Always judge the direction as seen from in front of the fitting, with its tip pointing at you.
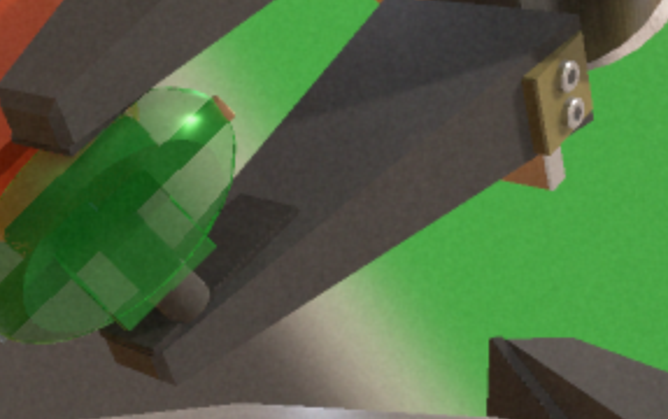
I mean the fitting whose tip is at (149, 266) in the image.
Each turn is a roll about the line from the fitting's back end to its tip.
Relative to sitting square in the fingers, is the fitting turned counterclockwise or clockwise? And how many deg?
18° counterclockwise
